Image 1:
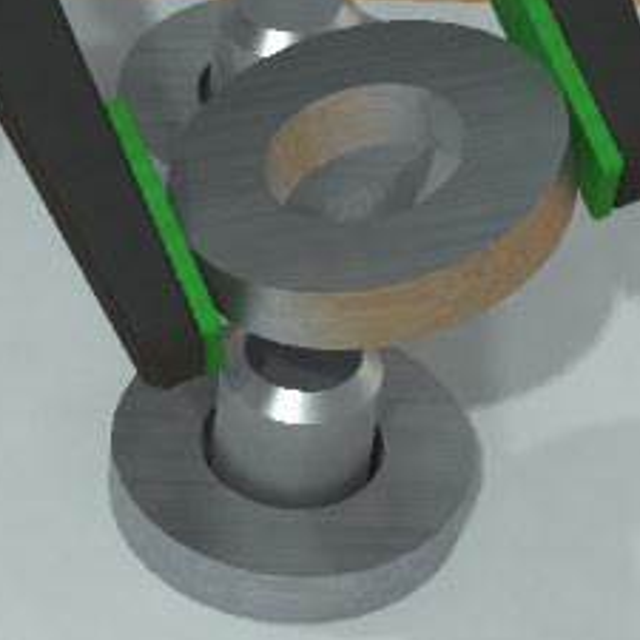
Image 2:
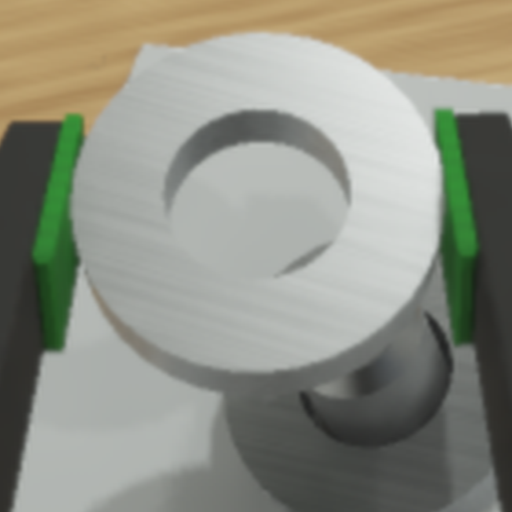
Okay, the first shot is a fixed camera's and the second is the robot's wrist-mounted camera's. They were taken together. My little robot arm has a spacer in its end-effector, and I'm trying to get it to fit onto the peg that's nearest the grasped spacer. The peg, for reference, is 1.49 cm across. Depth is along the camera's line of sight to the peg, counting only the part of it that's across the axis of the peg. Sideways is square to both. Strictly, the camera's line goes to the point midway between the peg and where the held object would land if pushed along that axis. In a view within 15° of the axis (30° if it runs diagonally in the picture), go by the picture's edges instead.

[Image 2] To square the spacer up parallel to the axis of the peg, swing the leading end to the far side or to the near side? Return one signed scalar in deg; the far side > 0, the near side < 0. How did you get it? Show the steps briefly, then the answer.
Leading end at [259, 222]
10 mm back along its center line: [256, 175]
If it were straight, that would be at [228, 169]
The difference has a component of 16.7 px to the near side
At about 9.02 px/mm, that's 16.7 / 9.02 = 1.9 mm
Its rear end leans asin(1.9 / 10) = 11° that way, so its leading end points to the far side
Answer: -11
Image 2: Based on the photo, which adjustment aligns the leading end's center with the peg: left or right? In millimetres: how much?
2.7 mm right
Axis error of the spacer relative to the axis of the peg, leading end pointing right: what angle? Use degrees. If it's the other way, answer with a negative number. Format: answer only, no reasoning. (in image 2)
-11
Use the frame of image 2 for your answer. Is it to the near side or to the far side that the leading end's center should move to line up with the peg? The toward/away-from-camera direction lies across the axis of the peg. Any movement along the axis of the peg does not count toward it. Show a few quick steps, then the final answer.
Image 2: leading end at [259, 222], peg at [347, 321]
Image 1: leading end at [377, 210], peg at [303, 350]
Let g be the gap along the axis, d the offset away from image 2's camera, and s the offset to the right in image 2
s ≈ -2.7 mm
In image 2 it looks 12.0 mm out along the axis: 0.49 g + 0.87 d + 0.01 s = 12.0
In image 1 it looks 12.6 mm out along the axis: 0.73 g - 0.43 d - 0.53 s = 12.6
Solving: g = 17.6 mm, d = 3.9 mm
Answer: Near side
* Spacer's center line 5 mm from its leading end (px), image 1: [367, 167]
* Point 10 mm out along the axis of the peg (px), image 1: [314, 268]
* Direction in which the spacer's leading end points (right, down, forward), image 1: [0.27, 0.62, 0.73]
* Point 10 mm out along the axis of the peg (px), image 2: [322, 276]
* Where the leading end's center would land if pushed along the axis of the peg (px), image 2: [307, 305]
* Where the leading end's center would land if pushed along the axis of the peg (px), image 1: [355, 359]
